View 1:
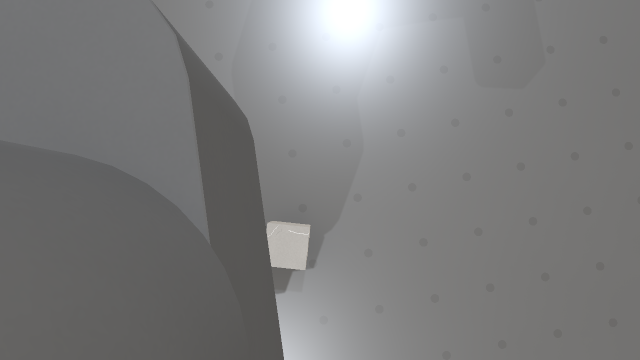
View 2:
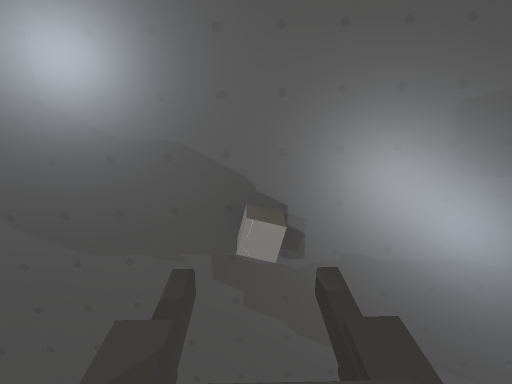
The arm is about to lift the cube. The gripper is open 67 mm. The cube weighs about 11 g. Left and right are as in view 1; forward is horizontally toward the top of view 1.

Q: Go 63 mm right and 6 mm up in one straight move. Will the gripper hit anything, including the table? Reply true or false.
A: false
